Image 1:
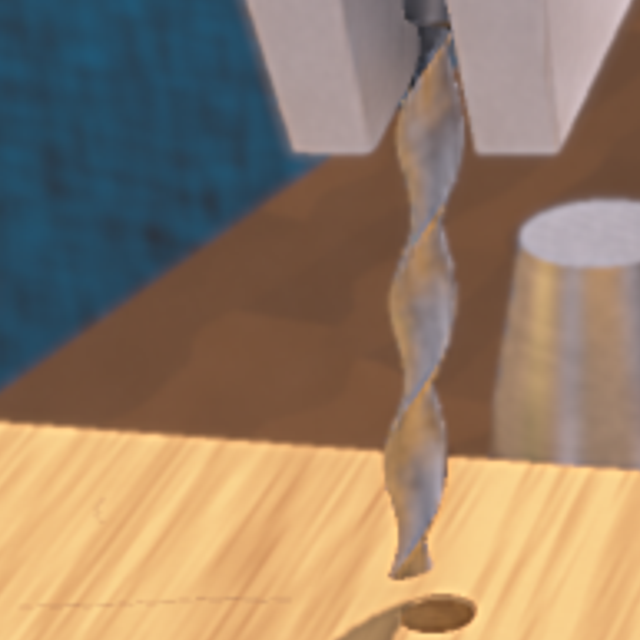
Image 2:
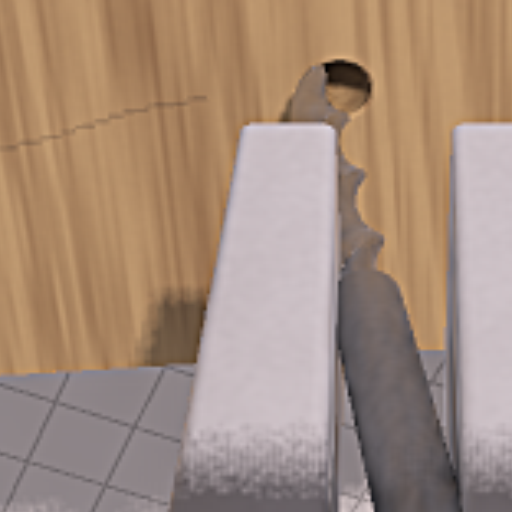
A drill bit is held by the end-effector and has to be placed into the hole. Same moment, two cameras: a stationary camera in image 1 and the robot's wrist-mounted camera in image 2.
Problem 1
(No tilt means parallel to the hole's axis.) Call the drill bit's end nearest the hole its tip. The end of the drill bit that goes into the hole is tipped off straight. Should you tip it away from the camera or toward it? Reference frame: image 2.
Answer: toward

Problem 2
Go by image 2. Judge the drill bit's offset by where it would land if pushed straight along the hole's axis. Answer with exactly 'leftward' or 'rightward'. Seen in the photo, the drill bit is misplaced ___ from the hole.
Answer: leftward

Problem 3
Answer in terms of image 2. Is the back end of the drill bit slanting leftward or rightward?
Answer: It slants rightward.

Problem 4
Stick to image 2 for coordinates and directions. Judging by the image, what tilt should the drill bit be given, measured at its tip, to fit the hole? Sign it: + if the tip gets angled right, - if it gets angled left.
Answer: 4°

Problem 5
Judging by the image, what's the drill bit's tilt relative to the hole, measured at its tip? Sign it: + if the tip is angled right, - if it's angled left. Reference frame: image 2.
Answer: -4°

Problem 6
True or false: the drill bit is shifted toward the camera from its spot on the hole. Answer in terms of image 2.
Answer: True

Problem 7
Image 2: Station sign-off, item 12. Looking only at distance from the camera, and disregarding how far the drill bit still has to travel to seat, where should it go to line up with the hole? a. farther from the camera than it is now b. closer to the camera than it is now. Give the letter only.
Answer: a
